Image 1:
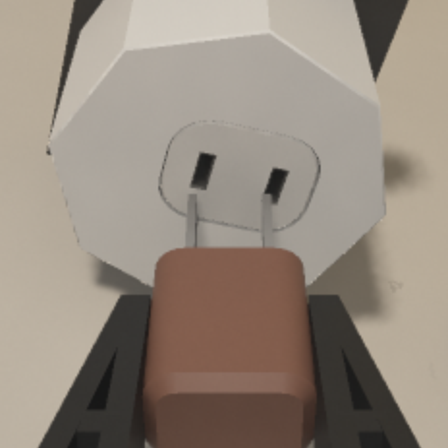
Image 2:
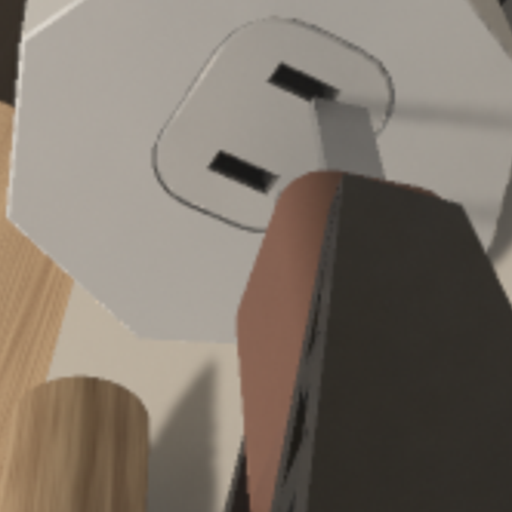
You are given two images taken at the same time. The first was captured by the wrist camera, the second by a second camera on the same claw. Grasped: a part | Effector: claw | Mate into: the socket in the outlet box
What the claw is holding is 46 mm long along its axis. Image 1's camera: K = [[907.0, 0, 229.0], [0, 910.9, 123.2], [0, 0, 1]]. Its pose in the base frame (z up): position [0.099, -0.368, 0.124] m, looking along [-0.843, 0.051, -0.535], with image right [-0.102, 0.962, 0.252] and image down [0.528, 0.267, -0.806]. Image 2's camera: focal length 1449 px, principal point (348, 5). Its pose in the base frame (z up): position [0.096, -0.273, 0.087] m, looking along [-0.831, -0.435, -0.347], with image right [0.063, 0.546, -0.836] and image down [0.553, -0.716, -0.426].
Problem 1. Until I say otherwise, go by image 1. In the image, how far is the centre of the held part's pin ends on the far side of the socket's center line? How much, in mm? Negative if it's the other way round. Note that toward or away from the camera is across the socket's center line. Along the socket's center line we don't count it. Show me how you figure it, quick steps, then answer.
Image 1: tip at (229, 206), socket at (239, 179)
Image 2: tip at (320, 153), socket at (273, 130)
Let g be the gap along the axis, d the offset away from image 1's camera, and s the offset to the right in image 1
s ≈ -1.7 mm
In image 1 it looks 4.7 mm out along the axis: 0.6 g + 0.8 d + 0.01 s = 4.7
In image 2 it looks 4.7 mm across the axis (right is positive): 0.92 d + 0.39 s = 4.7
Solving: g = 0.1 mm, d = 5.8 mm
Answer: 5.8
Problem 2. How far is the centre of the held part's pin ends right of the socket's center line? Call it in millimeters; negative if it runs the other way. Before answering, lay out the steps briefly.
Tip at (229, 206), socket at (239, 179)
Gap along the axis ≈ 0.2 mm
Pushed straight in, it lands at (229, 206)
Its miss has a component of 9.9 px left
Scale that way ≈ 5.79 px/mm
Offset = 9.9 / 5.79 = 1.7 mm
Answer: -1.7
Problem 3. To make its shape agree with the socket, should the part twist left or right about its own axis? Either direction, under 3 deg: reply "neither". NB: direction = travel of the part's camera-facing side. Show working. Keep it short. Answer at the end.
Across its tip, its midline runs from (188, 206) to (270, 206)
Matched to the socket, that would run from (189, 198) to (268, 214)
So it's rolled about 15° left
Answer: right
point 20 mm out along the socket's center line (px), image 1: (240, 258)
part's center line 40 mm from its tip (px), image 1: (229, 390)
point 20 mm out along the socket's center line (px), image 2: (289, 243)
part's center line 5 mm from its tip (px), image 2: (325, 179)
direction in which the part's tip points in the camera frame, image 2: [-0.12, -0.47, 0.87]
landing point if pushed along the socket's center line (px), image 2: (320, 152)
